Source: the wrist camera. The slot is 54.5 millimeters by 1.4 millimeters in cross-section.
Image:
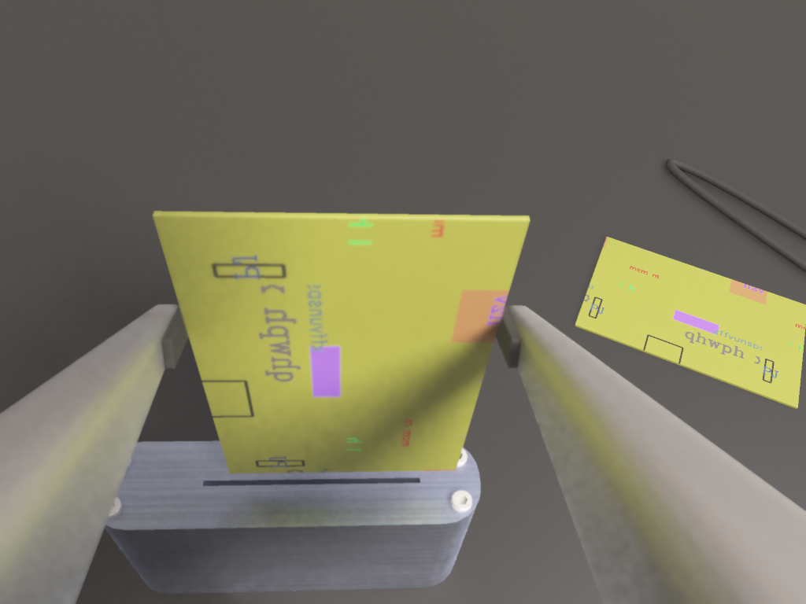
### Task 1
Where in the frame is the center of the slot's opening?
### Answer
[312, 481]
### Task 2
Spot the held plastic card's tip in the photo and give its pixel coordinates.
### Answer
[344, 470]
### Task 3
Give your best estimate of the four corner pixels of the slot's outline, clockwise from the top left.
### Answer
[207, 480], [416, 477], [416, 482], [206, 486]
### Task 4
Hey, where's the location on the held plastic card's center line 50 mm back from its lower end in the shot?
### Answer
[344, 354]
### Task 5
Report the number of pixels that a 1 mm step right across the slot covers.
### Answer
4.0
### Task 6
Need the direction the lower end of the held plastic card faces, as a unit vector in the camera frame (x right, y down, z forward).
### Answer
[-0.06, 0.61, 0.79]
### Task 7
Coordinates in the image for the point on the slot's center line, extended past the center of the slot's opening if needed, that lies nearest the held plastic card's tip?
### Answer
[311, 463]
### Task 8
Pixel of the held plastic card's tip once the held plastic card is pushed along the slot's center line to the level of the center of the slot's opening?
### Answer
[344, 488]
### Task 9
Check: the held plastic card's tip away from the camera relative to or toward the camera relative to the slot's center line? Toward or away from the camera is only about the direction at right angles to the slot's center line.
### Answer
Toward
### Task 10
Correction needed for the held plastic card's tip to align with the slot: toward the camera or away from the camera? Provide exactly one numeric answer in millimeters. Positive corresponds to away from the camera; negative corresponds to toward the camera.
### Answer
2
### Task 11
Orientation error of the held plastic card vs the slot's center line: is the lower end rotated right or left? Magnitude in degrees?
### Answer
0°
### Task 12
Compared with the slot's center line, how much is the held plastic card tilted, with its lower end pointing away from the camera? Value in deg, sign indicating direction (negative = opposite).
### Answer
0
